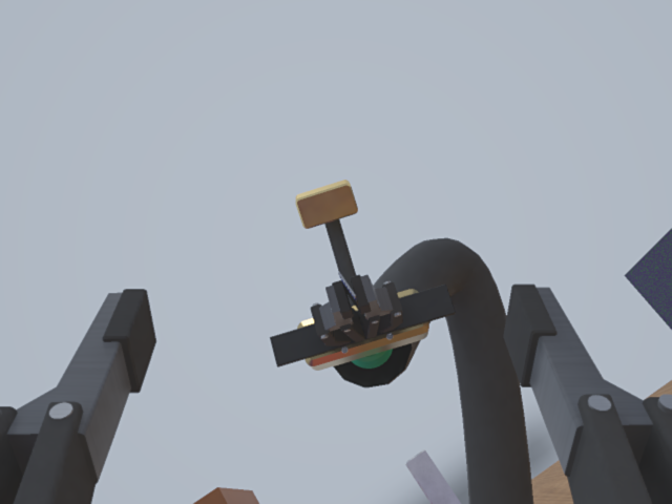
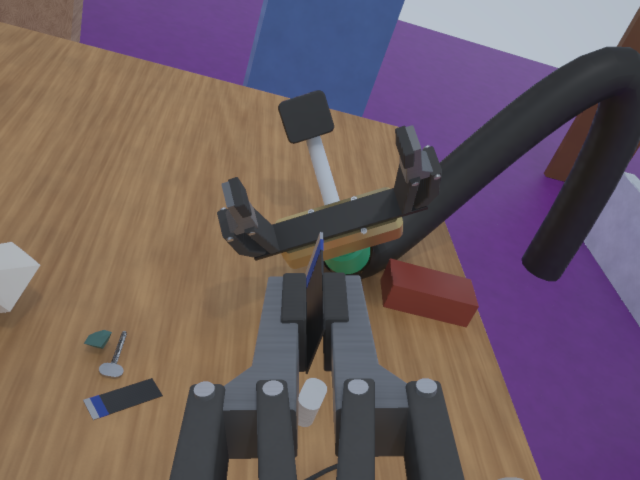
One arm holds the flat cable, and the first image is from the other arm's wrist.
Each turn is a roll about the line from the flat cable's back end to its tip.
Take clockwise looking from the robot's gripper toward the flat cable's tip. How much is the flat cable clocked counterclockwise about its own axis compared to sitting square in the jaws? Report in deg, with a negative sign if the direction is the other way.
-17
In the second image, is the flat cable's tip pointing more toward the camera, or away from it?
Away
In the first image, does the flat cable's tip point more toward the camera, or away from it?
Toward
